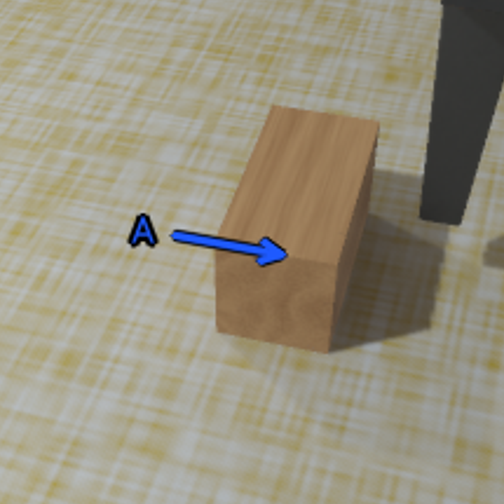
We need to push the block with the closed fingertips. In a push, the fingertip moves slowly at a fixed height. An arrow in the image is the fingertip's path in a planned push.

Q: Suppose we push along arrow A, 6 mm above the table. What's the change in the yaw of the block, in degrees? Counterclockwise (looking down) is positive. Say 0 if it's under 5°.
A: 0
